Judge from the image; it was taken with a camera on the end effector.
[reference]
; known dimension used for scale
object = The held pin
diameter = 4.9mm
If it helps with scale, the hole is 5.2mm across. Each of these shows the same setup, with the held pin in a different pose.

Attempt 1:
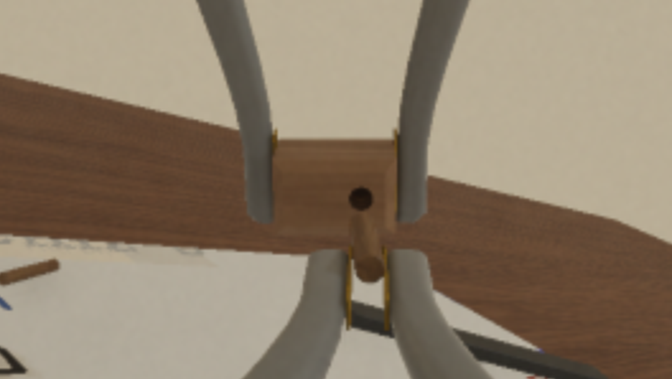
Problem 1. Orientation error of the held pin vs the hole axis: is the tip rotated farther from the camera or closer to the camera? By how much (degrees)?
Farther, 5 deg

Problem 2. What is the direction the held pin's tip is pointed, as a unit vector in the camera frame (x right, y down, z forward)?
[-0.04, -0.20, 0.98]

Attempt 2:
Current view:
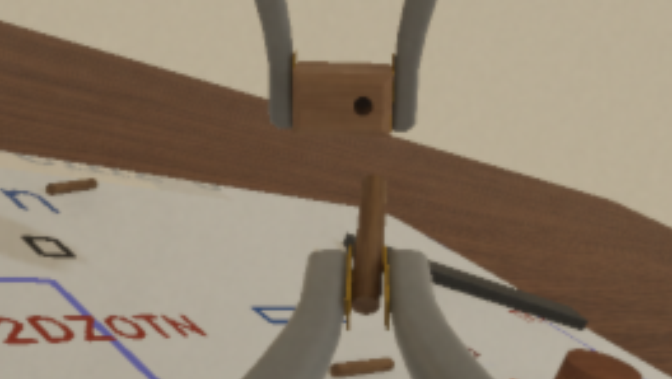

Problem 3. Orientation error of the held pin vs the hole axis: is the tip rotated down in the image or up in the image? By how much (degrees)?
Up, 22 deg

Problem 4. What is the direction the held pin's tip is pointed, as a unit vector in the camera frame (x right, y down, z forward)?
[0.06, -0.64, 0.77]

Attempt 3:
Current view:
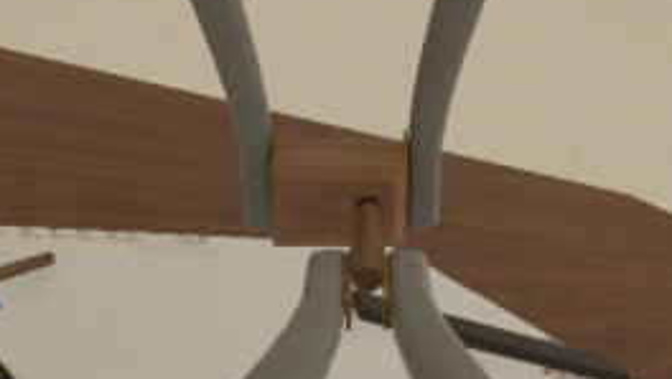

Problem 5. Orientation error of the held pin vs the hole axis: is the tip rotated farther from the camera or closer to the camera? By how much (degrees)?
0 deg

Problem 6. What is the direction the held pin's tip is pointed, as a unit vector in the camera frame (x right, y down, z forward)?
[0.01, -0.32, 0.95]
